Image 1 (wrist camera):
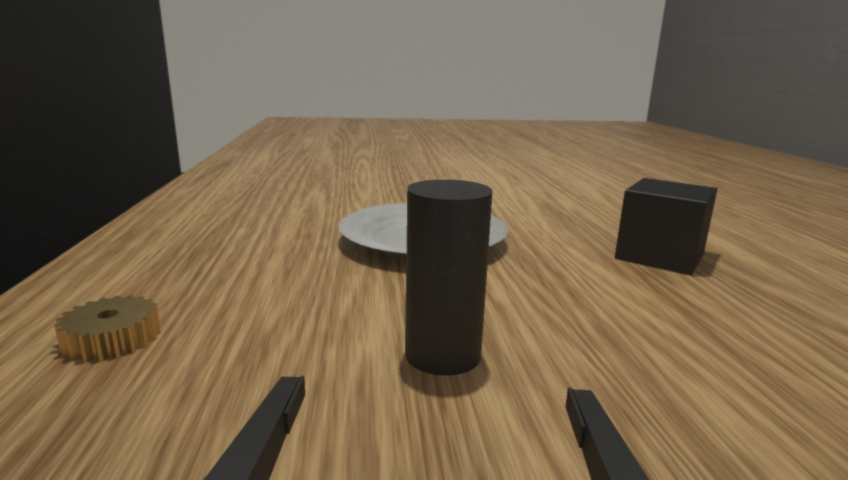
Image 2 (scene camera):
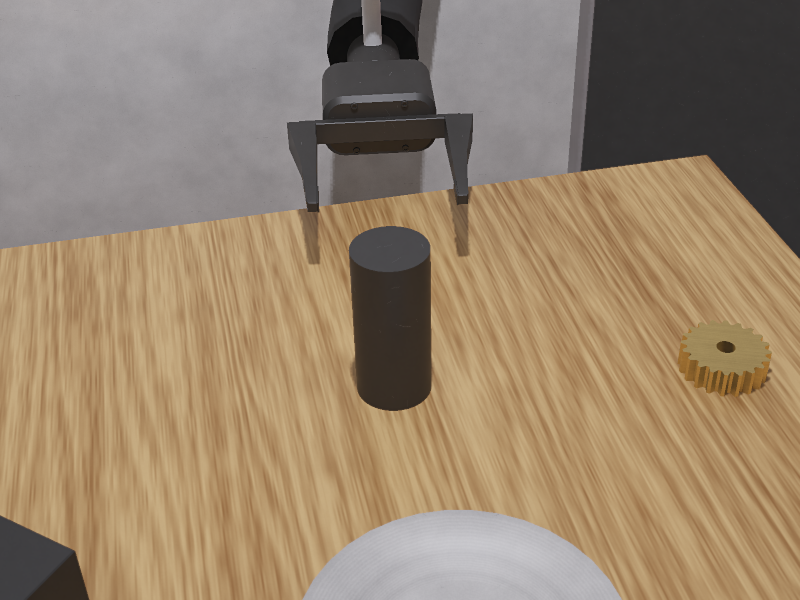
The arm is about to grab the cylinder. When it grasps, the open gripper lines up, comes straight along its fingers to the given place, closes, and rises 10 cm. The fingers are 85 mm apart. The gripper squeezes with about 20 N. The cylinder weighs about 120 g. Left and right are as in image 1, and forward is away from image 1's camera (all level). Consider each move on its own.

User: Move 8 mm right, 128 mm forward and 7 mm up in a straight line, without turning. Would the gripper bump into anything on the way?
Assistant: No.

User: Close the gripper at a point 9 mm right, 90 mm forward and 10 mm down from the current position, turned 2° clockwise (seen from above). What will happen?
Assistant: A finger catches its edge, and pushes it aside.

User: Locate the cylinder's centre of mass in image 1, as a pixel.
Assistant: (446, 275)

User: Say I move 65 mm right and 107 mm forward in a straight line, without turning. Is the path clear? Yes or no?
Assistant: No

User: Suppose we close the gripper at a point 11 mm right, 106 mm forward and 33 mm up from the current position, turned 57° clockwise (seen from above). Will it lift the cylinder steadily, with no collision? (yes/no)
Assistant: yes

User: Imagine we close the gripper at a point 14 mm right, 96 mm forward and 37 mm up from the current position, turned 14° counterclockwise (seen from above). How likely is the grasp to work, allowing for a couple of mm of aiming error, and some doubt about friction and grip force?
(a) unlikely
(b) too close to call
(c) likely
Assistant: a
